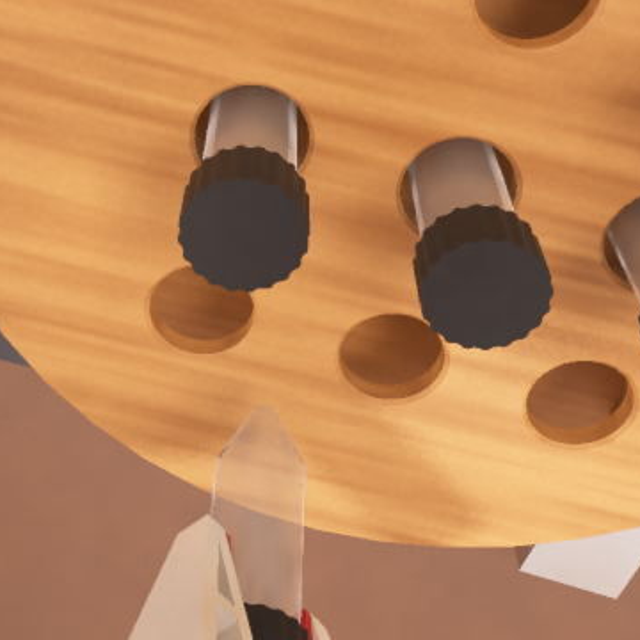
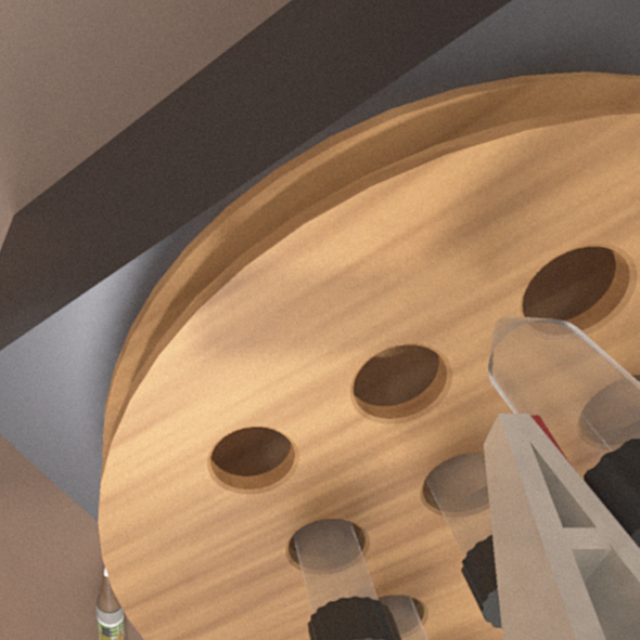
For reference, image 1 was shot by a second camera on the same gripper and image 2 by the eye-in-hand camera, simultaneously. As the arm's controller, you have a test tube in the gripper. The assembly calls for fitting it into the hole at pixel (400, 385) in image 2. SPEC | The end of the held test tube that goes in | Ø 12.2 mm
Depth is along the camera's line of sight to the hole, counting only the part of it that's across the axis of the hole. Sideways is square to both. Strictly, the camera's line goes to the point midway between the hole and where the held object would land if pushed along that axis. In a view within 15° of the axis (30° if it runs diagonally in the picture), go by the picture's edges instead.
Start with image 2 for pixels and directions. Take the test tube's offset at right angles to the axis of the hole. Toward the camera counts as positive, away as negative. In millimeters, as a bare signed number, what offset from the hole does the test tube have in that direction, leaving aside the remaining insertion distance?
7.4

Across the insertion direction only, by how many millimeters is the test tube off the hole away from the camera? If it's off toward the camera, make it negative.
-7.4 mm

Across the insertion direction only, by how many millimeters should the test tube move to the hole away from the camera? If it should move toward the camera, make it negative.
+7.4 mm

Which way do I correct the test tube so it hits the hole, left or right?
left

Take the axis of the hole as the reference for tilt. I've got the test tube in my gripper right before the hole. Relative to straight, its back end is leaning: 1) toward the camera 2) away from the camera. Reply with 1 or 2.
1

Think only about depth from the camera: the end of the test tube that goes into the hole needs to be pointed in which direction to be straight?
Toward the camera

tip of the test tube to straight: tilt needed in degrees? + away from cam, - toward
-7°
